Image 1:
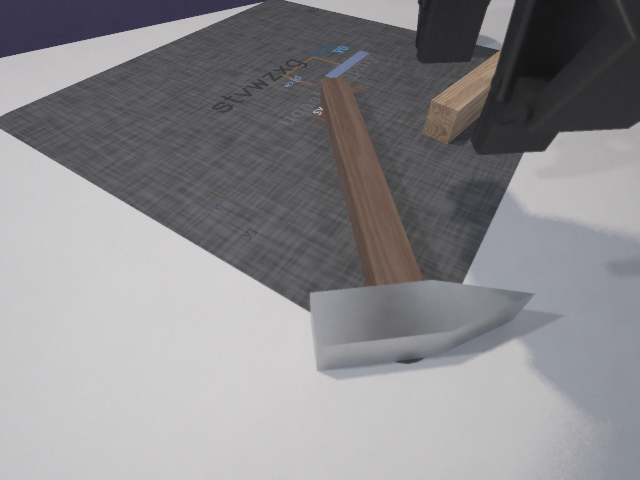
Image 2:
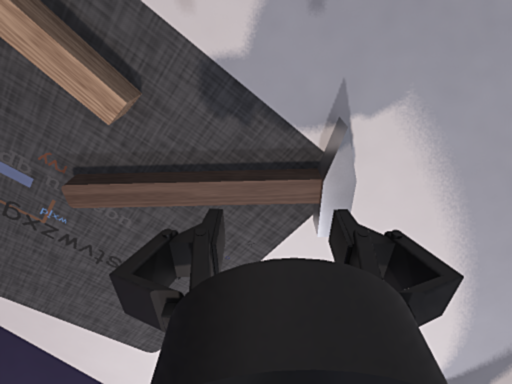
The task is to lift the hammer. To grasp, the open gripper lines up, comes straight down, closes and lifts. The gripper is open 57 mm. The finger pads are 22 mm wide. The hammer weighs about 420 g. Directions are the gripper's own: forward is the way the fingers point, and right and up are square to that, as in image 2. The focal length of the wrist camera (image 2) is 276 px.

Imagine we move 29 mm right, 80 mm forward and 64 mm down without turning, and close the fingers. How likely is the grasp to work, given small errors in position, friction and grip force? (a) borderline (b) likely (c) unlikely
c

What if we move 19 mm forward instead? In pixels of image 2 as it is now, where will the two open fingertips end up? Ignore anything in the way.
(228, 204) and (323, 205)

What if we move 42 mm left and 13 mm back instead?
(137, 240) and (251, 241)

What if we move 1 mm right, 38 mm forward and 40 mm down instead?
(235, 235) and (313, 235)

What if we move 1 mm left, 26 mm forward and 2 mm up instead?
(227, 195) and (320, 195)

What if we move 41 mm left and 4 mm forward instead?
(151, 220) and (254, 220)

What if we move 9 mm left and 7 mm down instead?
(208, 234) and (311, 235)

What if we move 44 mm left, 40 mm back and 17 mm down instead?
(119, 309) and (245, 310)
